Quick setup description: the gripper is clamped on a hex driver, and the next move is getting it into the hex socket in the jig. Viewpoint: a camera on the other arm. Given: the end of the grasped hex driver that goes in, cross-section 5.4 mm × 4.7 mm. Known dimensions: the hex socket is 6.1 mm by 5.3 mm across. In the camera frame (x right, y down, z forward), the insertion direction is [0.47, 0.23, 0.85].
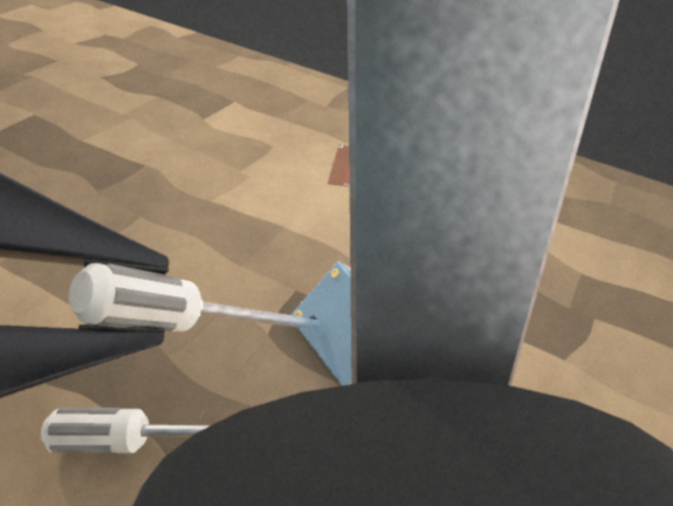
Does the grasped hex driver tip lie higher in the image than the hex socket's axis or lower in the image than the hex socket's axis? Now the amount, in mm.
Lower, 1.3 mm
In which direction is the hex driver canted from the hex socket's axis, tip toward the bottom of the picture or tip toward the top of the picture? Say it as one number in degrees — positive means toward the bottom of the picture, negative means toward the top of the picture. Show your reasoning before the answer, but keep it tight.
Tip at [316, 324]
50 mm back along its center line: [249, 315]
If it were straight, that would be at [252, 302]
The difference has a component of 13.4 px toward the bottom of the picture
At about 2.28 px/mm, that's 13.4 / 2.28 = 5.9 mm
Its rear end leans asin(5.9 / 50) = 7° that way, so its tip points toward the top of the picture
=> -7
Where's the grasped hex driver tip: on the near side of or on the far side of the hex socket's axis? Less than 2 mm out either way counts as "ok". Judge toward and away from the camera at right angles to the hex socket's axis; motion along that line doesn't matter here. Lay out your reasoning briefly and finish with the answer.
Tip at [316, 324], hex socket at [312, 320]
Gap along the axis ≈ 3.1 mm
Pushed straight in, it lands at [319, 325]
Its miss has a component of 8.7 px to the near side
Scale that way ≈ 1.49 px/mm
Offset = 8.7 / 1.49 = 5.8 mm
=> Near side
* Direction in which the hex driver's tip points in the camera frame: [0.49, 0.12, 0.86]
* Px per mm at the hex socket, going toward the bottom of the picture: 1.8
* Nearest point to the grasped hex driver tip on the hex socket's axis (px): [309, 319]
